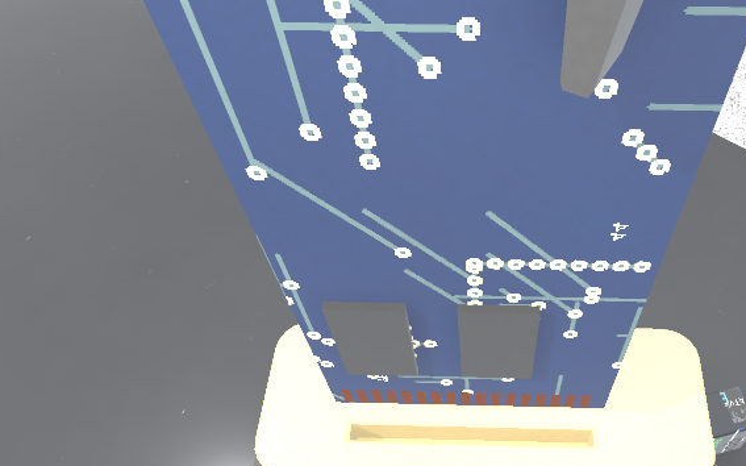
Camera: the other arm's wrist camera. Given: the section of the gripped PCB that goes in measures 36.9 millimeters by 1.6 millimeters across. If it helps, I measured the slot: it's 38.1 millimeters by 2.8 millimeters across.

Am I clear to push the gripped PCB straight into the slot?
Yes. It's lined up and straight, so guide it straight in.
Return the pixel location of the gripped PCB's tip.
(470, 400)
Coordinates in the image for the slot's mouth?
(471, 433)
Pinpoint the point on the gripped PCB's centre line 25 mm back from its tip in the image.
(464, 290)
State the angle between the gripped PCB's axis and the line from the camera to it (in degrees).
27
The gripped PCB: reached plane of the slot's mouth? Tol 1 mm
No
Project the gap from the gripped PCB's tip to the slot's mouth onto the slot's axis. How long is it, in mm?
12 mm
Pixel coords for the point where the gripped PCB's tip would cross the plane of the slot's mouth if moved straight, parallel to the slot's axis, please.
(471, 435)
